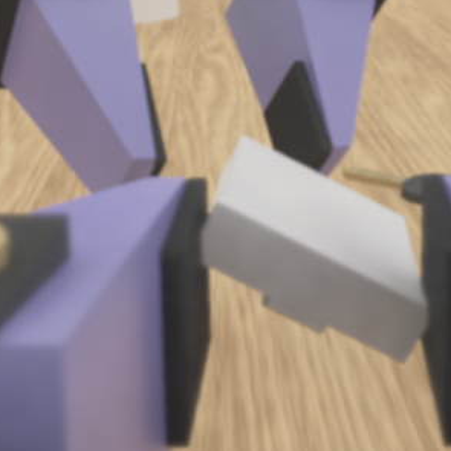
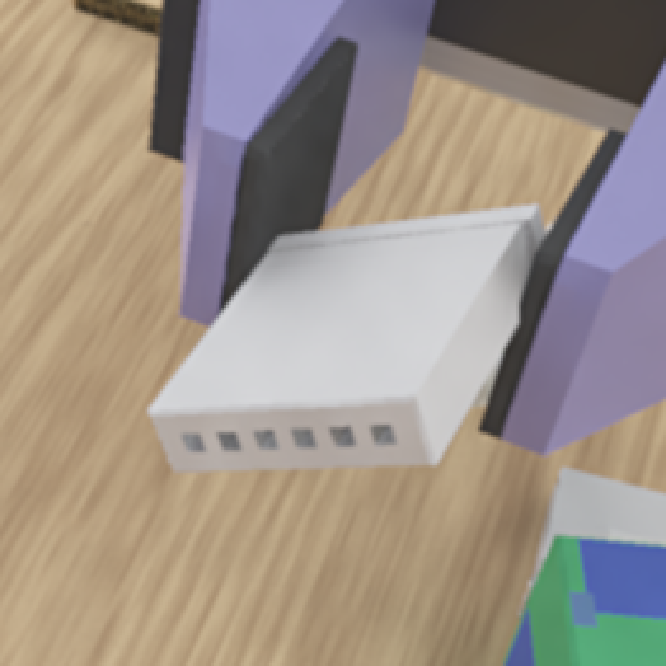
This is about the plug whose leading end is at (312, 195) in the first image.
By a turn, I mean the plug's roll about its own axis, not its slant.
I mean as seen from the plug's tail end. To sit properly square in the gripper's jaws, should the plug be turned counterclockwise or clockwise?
counterclockwise
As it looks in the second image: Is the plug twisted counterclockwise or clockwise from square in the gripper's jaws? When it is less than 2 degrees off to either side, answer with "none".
counterclockwise
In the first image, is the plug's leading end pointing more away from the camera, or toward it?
away
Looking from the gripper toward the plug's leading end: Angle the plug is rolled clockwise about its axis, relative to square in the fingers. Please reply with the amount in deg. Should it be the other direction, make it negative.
28
